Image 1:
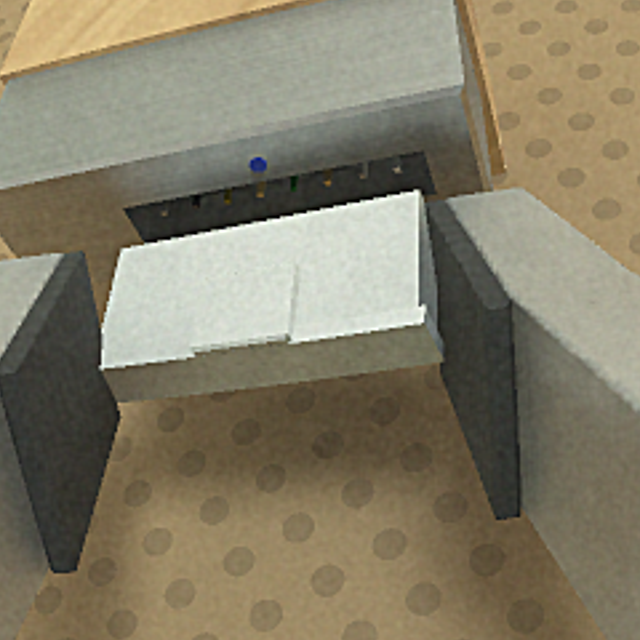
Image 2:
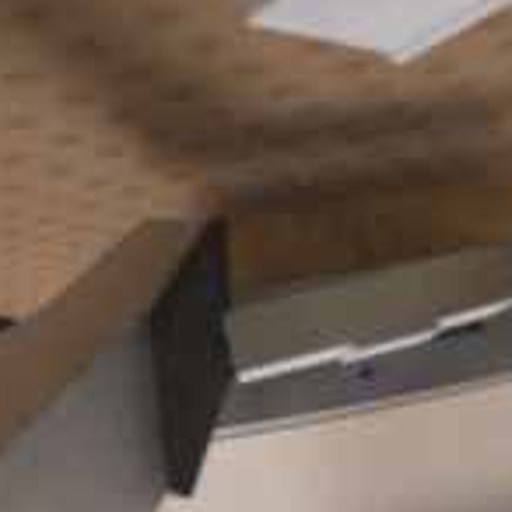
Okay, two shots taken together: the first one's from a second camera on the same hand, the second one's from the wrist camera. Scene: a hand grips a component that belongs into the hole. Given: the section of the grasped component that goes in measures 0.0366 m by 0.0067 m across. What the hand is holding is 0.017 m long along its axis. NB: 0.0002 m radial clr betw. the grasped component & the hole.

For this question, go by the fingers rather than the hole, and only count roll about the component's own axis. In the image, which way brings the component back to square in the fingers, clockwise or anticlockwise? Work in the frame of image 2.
clockwise

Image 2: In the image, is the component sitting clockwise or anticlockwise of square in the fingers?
anticlockwise

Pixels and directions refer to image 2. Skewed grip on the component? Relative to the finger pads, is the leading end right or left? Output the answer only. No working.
Left

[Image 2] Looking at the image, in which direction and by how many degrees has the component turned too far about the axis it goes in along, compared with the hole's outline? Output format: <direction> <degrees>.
counterclockwise 5

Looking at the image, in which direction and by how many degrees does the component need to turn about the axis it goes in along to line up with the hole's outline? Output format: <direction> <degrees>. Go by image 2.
clockwise 5

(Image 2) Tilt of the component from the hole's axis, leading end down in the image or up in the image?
Down

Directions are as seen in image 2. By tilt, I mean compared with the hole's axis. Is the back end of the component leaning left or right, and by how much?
Right, 2°

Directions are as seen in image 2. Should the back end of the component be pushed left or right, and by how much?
Left, 2°
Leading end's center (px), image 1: (273, 237)
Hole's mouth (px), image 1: (276, 201)
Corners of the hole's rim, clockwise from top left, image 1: (122, 208), (423, 150), (436, 194), (146, 246)
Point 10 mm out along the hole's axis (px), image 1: (270, 266)
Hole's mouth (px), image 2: (357, 330)
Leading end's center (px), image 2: (362, 326)
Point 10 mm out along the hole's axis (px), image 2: (366, 322)
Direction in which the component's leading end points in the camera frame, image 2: [-0.19, 0.32, 0.93]
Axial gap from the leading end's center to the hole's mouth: 5.8 mm
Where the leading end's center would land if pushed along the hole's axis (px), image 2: (357, 330)
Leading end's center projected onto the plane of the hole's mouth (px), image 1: (276, 201)

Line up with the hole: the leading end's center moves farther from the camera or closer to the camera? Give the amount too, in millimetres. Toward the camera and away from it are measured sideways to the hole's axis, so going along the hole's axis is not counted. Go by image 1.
0.1 mm farther
